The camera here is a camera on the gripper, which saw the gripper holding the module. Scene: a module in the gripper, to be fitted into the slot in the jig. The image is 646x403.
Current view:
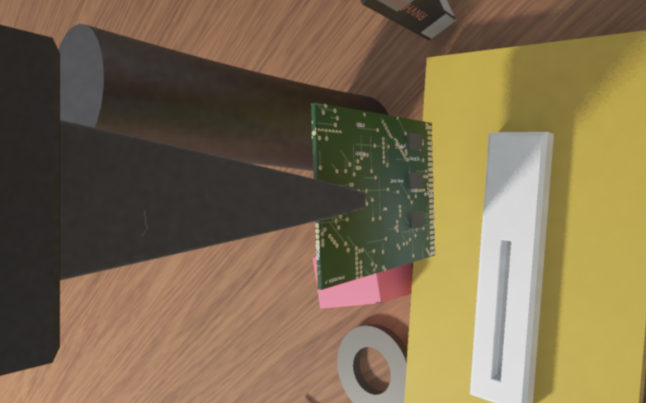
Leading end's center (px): [432, 189]
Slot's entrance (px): [501, 310]
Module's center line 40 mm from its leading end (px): [372, 193]
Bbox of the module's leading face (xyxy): [428, 124, 435, 254]
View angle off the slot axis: 24°
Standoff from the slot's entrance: 12 mm
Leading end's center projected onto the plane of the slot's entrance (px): [446, 190]
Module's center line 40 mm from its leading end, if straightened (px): [370, 187]
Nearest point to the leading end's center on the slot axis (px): [488, 316]
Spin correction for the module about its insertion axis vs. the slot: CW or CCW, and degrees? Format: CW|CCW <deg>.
CW 4
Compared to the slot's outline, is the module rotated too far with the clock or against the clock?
against
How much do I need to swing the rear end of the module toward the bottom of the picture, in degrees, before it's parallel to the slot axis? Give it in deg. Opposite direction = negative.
-3
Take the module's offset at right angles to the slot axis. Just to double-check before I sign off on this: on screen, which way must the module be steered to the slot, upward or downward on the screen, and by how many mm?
Downward, 50 mm
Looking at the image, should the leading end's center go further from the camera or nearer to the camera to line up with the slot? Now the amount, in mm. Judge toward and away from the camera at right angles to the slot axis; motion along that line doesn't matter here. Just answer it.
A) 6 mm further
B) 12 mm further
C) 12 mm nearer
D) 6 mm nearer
C
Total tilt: 3°
